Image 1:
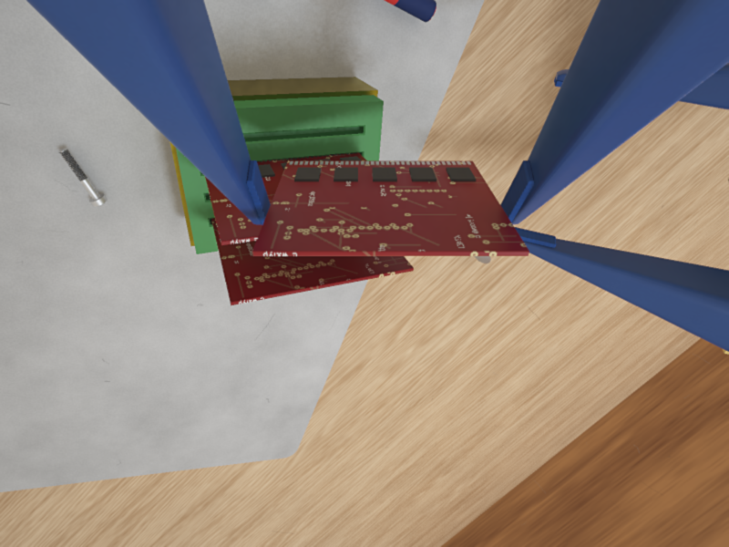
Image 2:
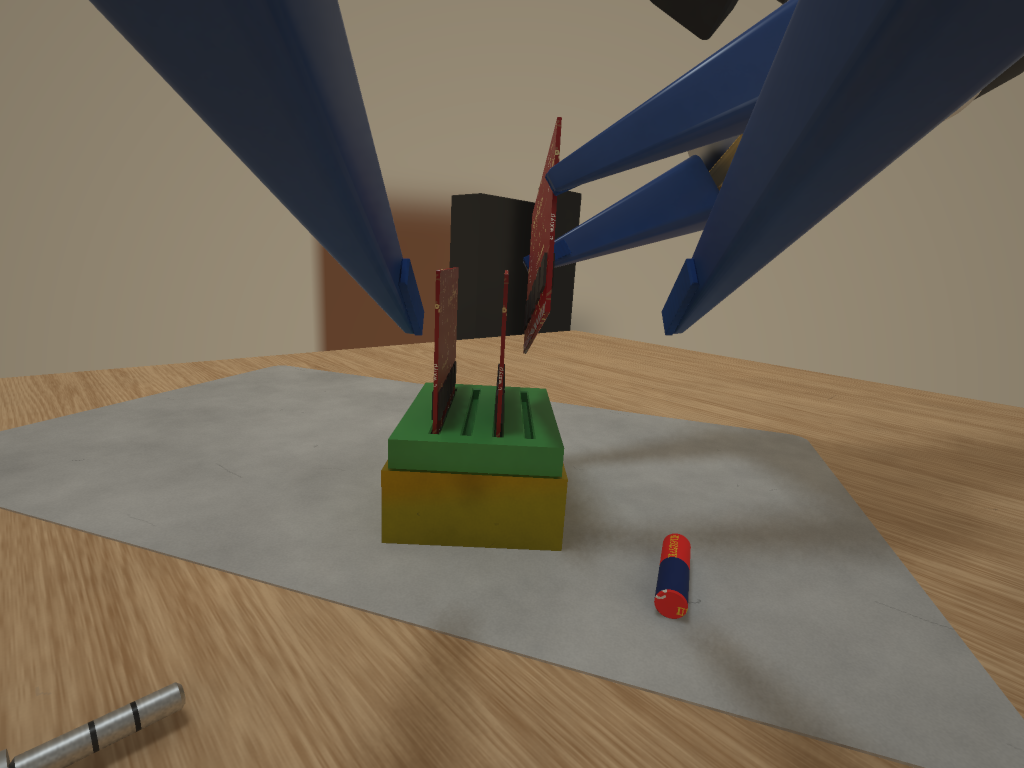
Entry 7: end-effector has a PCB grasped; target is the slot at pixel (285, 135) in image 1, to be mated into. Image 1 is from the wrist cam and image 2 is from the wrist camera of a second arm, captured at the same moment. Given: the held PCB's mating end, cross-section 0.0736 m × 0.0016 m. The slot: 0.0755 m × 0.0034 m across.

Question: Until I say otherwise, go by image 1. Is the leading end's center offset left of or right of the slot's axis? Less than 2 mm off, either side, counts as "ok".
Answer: right
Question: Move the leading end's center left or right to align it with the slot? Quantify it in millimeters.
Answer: 29 mm left
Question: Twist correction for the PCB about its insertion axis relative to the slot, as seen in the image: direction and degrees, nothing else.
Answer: clockwise 3°
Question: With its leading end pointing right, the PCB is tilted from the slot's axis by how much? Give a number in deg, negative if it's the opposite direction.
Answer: 21
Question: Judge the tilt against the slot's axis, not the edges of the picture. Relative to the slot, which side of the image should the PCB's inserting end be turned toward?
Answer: Left
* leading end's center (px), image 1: (380, 162)
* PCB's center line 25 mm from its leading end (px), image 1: (383, 187)
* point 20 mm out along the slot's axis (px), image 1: (296, 150)
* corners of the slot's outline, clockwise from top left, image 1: (196, 137), (364, 126), (363, 133), (197, 146)
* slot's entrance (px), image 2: (526, 411)
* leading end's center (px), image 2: (534, 336)
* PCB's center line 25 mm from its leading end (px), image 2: (538, 276)
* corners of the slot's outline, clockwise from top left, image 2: (520, 391), (526, 391), (534, 438), (525, 438)
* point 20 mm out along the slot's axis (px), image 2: (529, 369)
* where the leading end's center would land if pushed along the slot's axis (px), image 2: (527, 431)
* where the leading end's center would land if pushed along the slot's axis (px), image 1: (346, 132)
